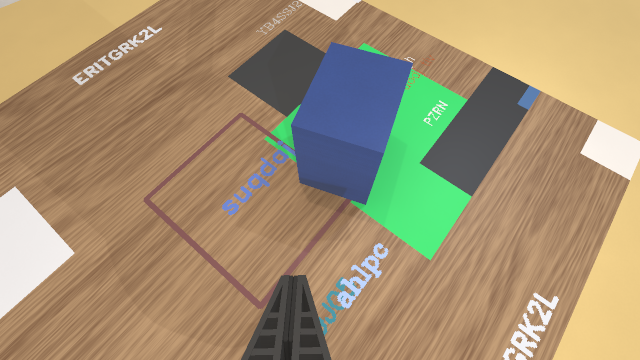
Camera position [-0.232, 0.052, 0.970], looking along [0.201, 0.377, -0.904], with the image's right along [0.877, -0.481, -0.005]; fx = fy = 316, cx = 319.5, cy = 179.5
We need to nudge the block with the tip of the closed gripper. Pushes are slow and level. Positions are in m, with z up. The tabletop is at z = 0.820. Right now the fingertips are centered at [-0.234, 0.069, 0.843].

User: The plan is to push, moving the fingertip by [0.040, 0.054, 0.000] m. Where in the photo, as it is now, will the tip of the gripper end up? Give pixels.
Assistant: [319, 140]

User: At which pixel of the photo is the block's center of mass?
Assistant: [349, 129]

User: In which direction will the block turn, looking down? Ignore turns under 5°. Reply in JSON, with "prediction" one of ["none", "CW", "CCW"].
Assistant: {"prediction": "CW"}

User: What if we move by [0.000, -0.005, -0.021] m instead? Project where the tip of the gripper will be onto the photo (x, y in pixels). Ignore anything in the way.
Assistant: [303, 306]

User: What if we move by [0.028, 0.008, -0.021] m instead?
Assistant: [344, 249]

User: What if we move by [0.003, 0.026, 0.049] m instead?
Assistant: [246, 176]
